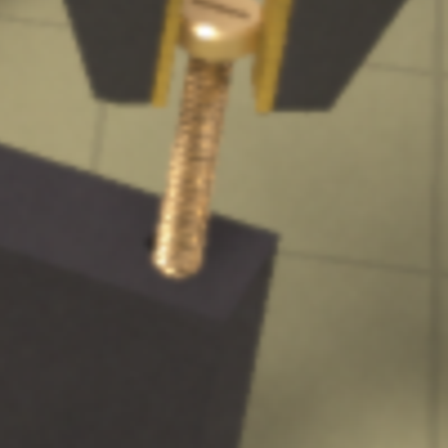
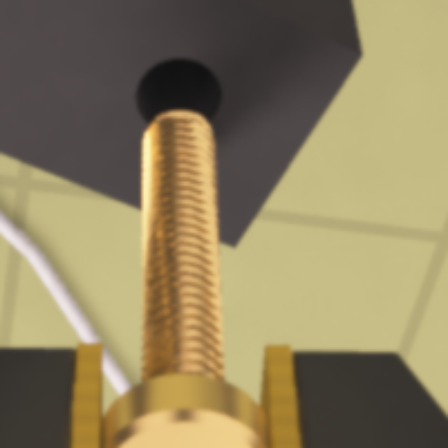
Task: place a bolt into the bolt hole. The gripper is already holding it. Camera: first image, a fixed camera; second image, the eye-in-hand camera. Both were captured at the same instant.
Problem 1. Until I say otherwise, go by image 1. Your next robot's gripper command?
Move the bolt 0.9 mm left and 3.8 mm away from the camera. Then push it straight in.
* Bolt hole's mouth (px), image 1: (172, 246)
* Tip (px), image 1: (176, 263)
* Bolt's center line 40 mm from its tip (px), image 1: (218, 14)
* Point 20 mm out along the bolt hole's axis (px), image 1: (192, 125)
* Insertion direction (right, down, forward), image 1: [-0.03, 0.76, 0.65]
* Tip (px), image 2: (179, 138)
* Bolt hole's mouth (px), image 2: (178, 97)
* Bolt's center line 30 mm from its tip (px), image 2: (182, 369)
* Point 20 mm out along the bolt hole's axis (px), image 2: (180, 239)
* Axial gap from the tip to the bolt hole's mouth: 0.1 mm
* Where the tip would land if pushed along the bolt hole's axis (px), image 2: (179, 137)
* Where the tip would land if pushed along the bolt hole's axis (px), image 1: (176, 264)

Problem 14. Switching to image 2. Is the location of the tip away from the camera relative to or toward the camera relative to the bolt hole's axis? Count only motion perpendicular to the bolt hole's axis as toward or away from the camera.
Away

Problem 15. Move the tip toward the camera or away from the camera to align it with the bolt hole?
Toward
